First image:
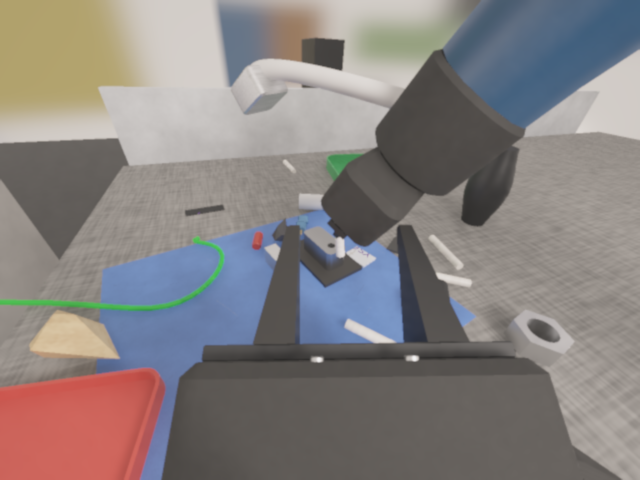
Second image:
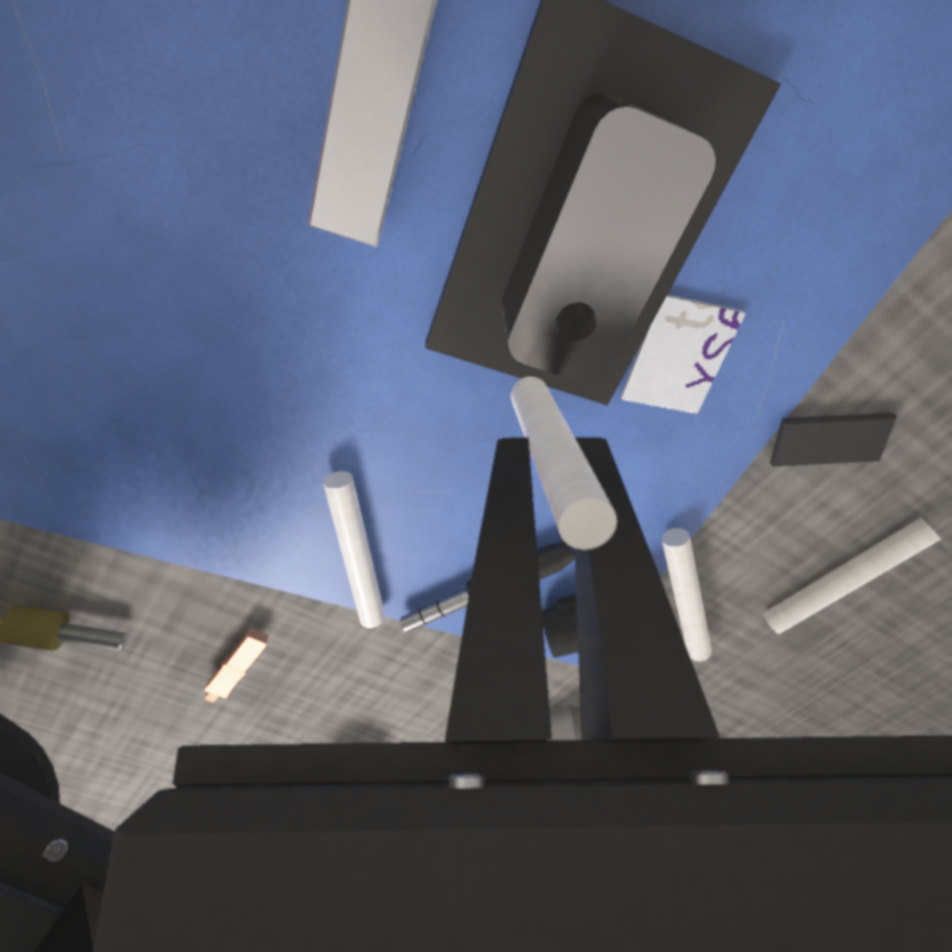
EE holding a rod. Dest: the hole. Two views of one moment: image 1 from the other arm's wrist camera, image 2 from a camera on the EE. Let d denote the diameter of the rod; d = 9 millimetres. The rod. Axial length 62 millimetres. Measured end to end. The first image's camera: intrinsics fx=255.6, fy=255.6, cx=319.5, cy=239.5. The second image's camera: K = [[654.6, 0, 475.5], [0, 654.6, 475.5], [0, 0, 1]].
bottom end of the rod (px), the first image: (340, 255)
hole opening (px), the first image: (331, 245)
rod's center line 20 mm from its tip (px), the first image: (339, 239)
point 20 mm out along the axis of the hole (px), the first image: (332, 231)
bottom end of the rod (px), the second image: (529, 394)
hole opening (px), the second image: (576, 322)
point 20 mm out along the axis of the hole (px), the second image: (592, 361)
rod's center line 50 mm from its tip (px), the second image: (571, 488)
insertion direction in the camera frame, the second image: [-0.04, -0.58, 0.81]
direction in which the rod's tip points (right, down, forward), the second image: [-0.07, -0.43, 0.90]
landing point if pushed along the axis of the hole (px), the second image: (529, 393)
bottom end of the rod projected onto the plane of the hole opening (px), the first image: (340, 255)

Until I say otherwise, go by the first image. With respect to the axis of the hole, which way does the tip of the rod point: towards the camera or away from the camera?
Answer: towards

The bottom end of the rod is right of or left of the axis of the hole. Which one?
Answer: right

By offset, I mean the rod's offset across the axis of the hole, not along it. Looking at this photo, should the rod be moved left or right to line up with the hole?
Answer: It should be moved left.

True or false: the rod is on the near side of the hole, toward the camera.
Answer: True

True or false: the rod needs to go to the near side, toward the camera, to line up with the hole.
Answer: False

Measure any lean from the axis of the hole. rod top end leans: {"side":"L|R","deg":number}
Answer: {"side":"L","deg":8}

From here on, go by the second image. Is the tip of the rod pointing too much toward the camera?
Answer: No
